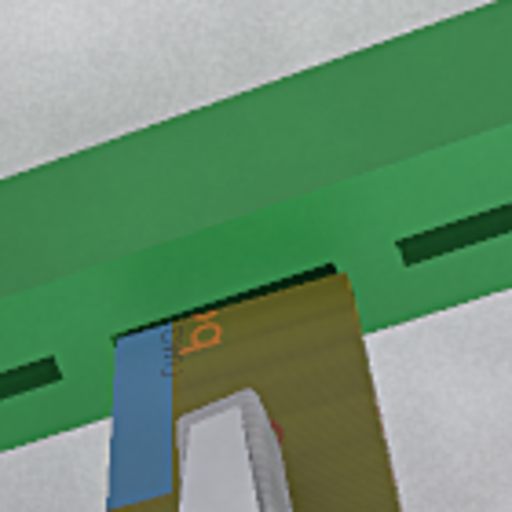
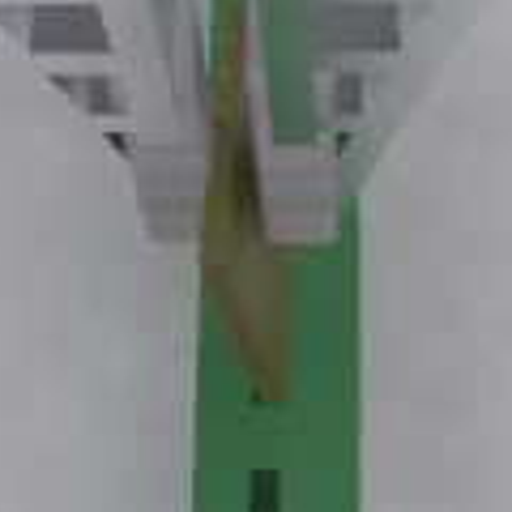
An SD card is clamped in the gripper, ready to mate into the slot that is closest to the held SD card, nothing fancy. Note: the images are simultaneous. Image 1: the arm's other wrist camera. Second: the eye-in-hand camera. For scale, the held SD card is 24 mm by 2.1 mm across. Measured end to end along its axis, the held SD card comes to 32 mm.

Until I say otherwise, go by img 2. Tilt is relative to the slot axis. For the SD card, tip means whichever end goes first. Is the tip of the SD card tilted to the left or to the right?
The tip is tilted to the right.

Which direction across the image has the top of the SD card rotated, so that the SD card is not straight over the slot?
Left

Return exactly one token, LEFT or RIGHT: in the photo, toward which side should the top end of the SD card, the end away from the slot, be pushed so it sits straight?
RIGHT

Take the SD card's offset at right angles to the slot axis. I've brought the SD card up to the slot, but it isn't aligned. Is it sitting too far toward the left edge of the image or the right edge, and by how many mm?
The right edge, 1.4 mm

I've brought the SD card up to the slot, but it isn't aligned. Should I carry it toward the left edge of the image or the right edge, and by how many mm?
The left edge, 1.4 mm

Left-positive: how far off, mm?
-1.4 mm

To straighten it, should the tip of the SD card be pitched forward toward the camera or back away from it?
The tip should be pitched forward toward the camera.

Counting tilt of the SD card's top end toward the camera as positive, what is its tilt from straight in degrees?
2°

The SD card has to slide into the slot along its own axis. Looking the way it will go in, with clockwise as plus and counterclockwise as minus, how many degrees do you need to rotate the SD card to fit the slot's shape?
-4°

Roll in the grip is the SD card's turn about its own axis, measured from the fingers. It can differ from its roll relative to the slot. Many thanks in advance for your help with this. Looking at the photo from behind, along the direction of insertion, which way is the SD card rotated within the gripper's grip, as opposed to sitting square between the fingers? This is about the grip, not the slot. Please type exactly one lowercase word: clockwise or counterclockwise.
clockwise

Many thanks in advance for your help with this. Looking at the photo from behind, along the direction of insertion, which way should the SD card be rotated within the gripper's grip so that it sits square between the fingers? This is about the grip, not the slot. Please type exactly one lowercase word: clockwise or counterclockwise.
counterclockwise

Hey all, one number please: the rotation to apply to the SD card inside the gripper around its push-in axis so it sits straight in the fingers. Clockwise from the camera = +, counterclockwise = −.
-4°

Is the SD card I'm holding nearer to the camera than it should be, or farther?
It's nearer than it should be.

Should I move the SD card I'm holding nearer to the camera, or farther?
I should move it farther.

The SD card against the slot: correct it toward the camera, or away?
away
